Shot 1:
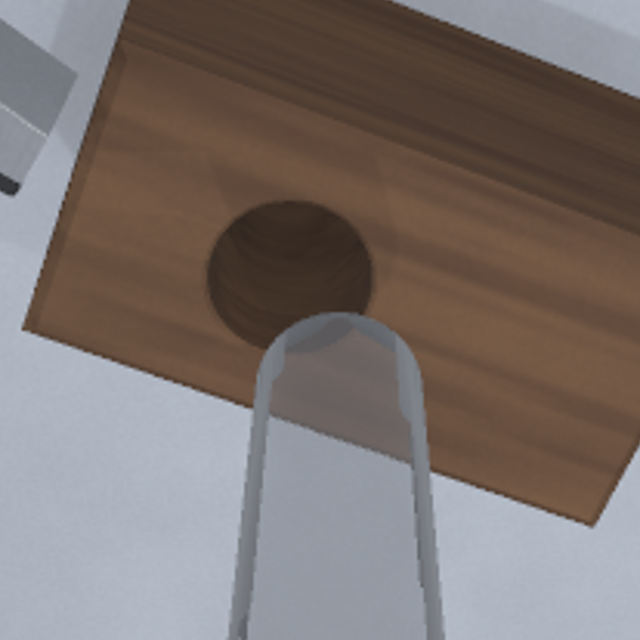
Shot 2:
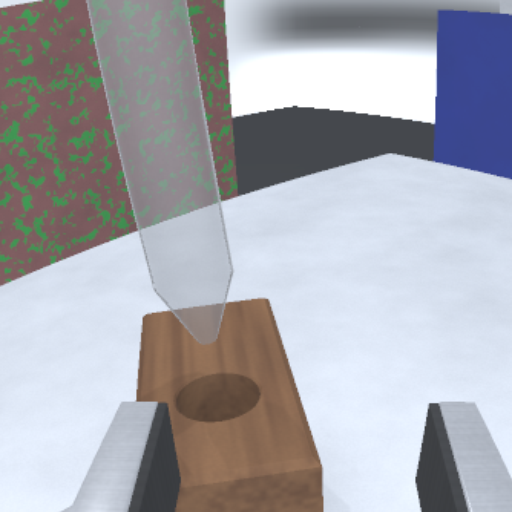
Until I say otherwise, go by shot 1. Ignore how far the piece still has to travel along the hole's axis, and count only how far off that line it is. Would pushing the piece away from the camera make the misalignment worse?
Yes
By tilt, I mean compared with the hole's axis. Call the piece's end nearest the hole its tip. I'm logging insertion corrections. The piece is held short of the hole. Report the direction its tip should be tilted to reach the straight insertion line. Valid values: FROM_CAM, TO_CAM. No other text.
TO_CAM
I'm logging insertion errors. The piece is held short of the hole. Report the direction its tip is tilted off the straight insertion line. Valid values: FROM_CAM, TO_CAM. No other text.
FROM_CAM
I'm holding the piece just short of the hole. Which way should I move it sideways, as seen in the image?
Left.
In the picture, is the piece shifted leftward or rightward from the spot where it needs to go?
It's shifted rightward.
